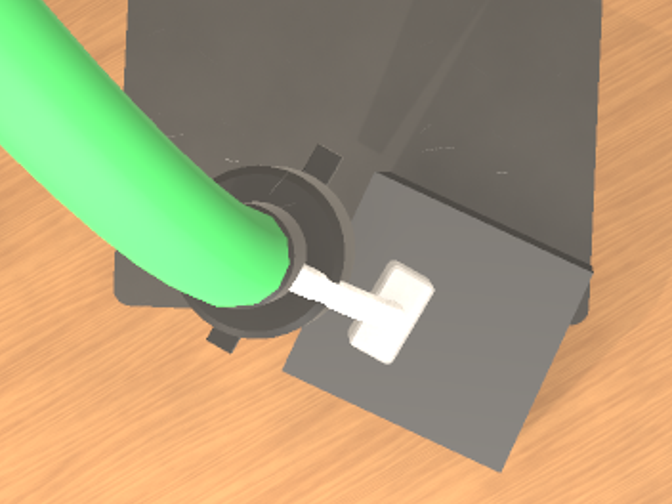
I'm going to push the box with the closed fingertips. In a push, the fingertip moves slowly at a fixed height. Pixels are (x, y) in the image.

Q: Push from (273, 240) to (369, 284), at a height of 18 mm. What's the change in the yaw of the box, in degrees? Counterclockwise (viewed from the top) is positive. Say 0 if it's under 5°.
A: 0
